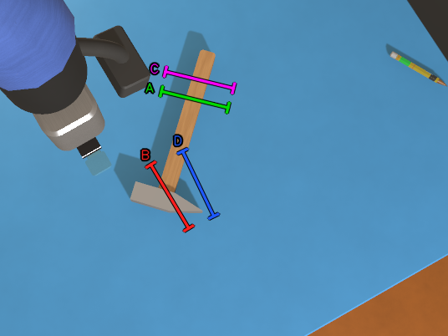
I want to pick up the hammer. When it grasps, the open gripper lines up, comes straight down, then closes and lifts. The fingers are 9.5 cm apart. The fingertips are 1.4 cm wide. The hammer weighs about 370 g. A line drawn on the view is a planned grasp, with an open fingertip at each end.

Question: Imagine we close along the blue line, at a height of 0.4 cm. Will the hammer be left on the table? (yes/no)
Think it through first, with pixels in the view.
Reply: Open fingertips: [182, 151] and [213, 216]
Way in: a finger hits the hammer at [175, 146].
Answer: yes
